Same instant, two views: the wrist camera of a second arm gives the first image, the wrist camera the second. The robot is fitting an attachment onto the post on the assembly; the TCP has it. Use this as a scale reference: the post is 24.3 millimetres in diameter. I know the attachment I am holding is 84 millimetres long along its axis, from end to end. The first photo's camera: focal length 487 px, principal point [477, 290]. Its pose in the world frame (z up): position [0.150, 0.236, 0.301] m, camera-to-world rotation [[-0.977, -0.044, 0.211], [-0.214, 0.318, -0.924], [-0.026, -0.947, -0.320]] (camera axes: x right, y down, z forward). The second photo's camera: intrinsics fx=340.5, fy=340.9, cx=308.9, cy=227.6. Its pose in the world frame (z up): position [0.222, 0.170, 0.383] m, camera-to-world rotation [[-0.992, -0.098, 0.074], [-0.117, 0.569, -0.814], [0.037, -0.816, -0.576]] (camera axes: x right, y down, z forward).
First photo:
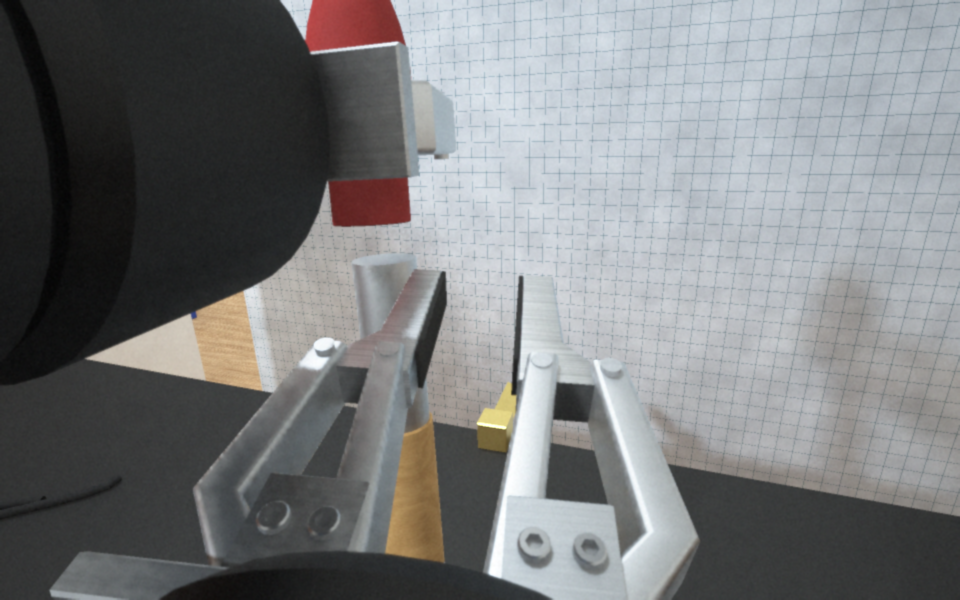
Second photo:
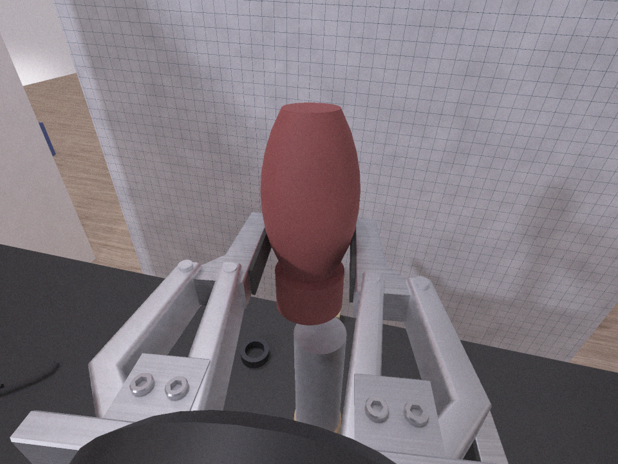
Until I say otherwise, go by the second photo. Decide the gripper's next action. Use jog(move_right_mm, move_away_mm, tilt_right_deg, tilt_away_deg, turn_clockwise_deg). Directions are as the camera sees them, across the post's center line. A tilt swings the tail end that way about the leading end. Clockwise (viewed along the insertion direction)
jog(5.1, -5.8, 0, -2, 0)
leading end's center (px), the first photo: [372, 223]
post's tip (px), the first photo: [384, 259]
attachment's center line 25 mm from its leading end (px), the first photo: [366, 156]
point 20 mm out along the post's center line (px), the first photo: [378, 205]
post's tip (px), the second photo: [320, 332]
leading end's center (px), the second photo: [309, 301]
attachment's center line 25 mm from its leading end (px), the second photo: [309, 255]
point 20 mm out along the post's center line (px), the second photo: [321, 299]
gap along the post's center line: 13.1 mm
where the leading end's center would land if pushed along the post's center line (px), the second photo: [309, 322]
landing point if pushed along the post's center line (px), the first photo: [376, 256]
